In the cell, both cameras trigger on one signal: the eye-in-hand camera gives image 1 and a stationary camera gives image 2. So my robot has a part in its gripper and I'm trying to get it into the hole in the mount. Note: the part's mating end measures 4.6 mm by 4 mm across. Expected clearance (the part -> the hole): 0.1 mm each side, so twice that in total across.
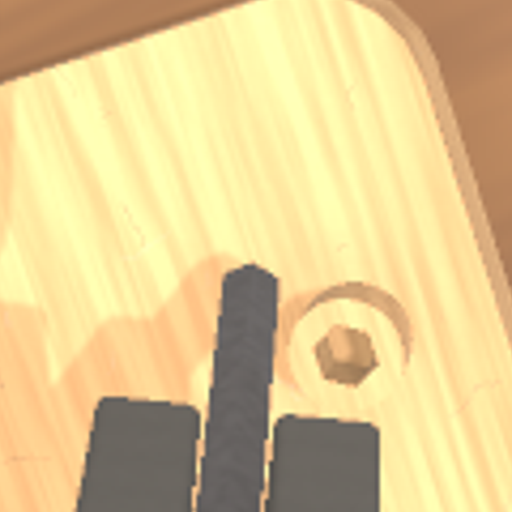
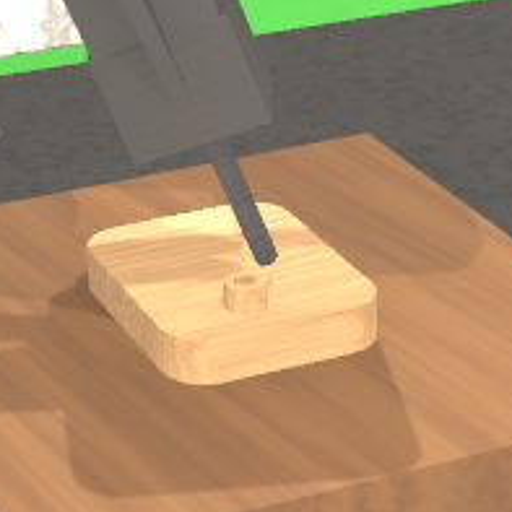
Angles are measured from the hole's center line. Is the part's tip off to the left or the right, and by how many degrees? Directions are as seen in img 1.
The left, 7°
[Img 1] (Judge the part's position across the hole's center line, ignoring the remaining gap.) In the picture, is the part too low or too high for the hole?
It's too high in the picture.
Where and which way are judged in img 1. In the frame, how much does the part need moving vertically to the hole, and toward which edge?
5 mm, toward the bottom edge
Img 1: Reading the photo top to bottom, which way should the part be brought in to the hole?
Toward the bottom
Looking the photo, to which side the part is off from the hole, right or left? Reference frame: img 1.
Left
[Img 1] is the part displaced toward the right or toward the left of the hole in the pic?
toward the left
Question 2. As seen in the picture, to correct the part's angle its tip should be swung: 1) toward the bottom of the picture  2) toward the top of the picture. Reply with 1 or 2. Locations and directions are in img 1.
1
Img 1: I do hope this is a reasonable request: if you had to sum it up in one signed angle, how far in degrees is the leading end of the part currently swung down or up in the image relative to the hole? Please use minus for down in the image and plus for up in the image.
+19°
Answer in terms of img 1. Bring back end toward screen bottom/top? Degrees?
Toward screen top, 19°
